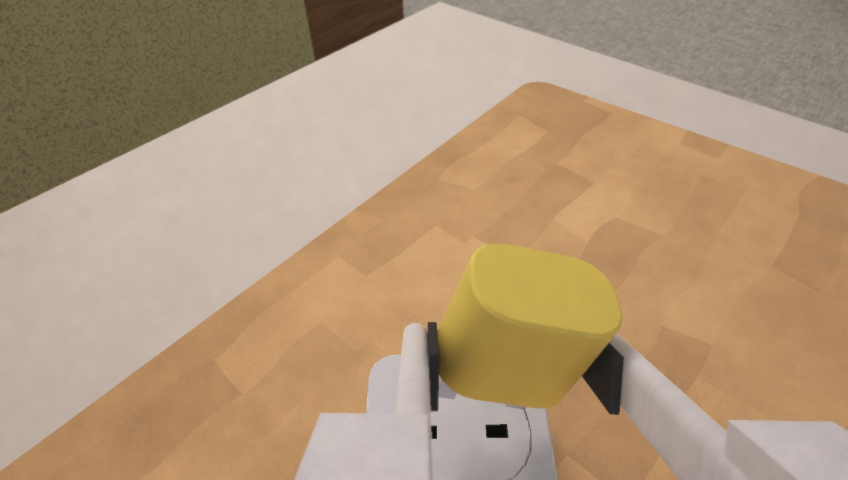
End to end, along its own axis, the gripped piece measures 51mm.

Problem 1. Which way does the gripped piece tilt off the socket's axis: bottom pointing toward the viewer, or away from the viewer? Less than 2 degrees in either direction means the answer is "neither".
Toward
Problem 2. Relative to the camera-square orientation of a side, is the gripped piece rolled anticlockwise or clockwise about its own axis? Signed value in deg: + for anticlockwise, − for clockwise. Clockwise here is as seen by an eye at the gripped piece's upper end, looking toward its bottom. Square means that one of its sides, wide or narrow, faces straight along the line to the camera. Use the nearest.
+31
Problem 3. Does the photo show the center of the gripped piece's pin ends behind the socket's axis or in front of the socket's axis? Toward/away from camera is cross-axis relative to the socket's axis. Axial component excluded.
Behind
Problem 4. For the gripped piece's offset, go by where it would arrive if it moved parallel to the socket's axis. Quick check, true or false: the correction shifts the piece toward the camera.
True
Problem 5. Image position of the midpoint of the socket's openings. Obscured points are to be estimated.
(461, 431)
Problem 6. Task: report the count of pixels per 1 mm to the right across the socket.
3.2
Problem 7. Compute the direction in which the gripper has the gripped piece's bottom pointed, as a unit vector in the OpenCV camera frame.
[-0.25, 0.70, 0.67]
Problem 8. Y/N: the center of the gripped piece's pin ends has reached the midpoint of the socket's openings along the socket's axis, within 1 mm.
No
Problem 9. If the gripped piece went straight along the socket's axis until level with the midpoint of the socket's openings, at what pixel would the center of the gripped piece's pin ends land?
(477, 421)
